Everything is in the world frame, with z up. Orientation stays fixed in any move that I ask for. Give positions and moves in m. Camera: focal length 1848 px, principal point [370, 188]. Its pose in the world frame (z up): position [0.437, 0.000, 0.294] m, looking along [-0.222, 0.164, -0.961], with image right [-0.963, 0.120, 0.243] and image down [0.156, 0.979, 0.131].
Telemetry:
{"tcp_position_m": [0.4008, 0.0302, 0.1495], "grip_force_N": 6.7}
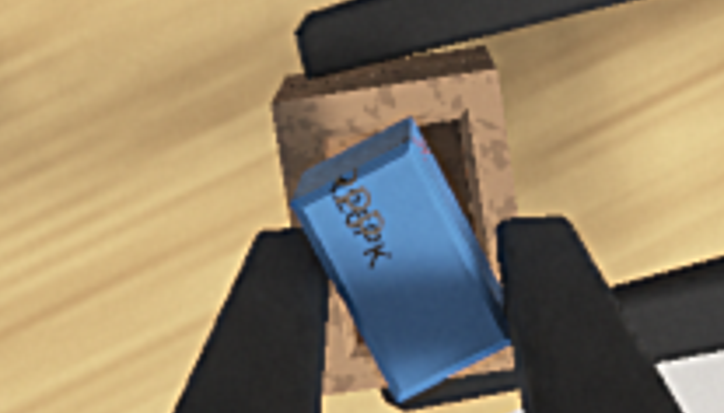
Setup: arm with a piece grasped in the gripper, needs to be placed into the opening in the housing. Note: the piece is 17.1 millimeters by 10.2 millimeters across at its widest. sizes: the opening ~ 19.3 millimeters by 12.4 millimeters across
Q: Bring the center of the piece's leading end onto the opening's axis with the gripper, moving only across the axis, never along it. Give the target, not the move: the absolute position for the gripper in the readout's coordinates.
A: [0.4008, 0.0324, 0.1495]

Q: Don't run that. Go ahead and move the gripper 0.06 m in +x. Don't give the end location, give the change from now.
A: [0.0600, 0.0000, 0.0000]

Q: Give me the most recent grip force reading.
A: 6.7 N
